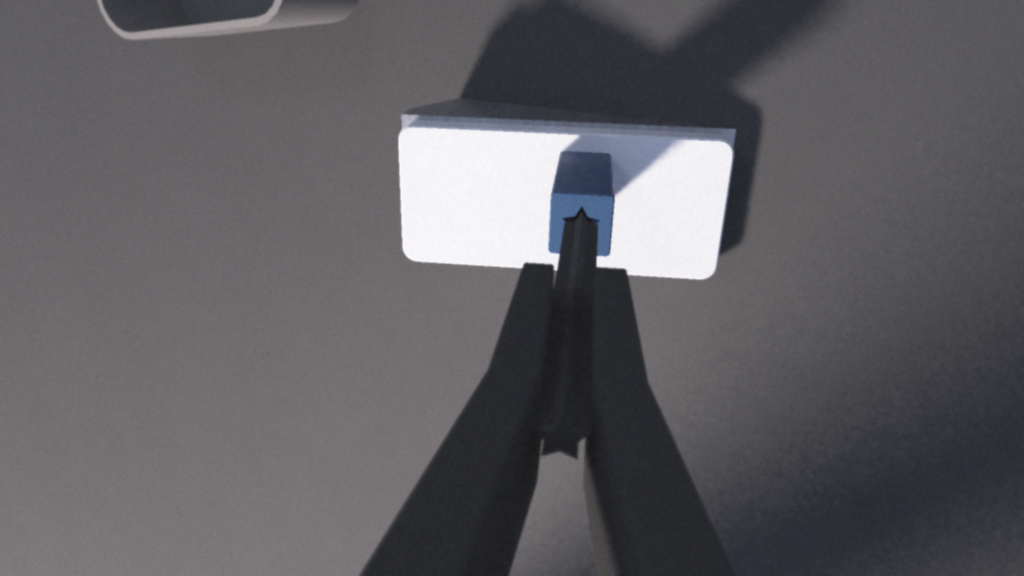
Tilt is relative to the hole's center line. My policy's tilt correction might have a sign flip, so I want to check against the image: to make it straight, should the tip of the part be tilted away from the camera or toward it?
The tip should be tilted away from the camera.
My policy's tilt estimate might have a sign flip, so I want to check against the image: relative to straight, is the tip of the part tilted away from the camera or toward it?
The tip is tilted toward the camera.
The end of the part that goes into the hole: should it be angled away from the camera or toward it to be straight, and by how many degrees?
Away from the camera, 2°
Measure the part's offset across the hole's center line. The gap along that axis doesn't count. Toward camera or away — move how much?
2.4 mm away from the camera.
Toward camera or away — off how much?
2.4 mm toward the camera.
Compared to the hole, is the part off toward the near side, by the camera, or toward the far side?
Toward the near side, 2.4 mm.
